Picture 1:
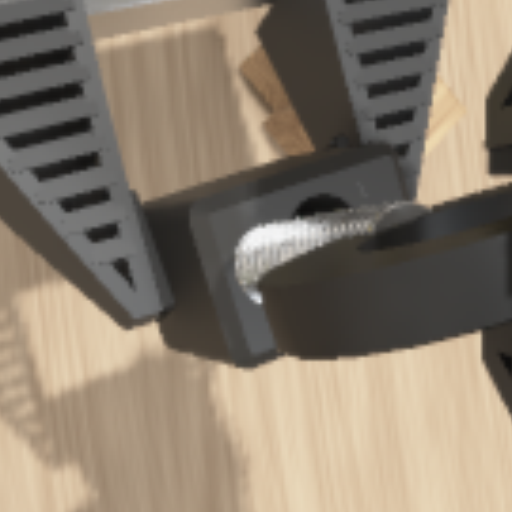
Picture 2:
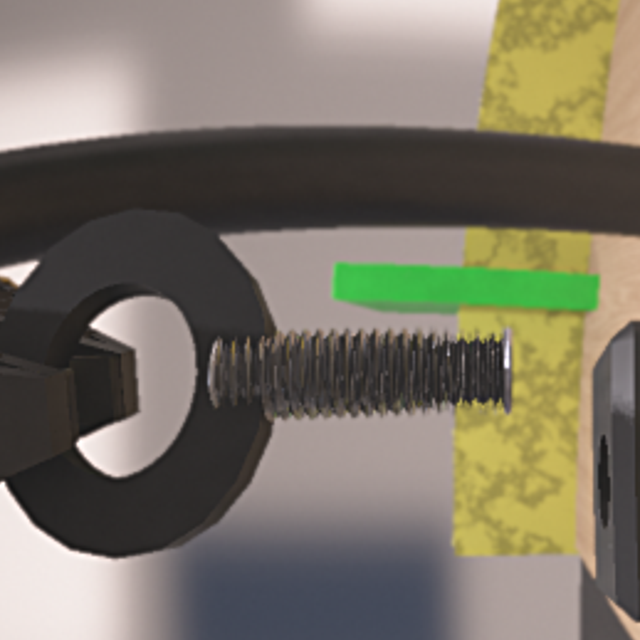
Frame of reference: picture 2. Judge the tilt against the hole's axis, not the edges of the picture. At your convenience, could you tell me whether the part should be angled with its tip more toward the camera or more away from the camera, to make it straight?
Toward
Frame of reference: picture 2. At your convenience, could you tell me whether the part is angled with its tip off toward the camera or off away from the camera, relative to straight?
Away
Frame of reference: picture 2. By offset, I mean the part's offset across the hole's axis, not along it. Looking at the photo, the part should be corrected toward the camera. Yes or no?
Yes
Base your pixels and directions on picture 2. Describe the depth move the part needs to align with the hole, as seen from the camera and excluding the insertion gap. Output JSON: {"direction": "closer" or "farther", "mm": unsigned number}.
{"direction": "closer", "mm": 1.1}
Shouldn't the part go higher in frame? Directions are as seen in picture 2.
No
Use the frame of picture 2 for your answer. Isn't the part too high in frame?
Yes
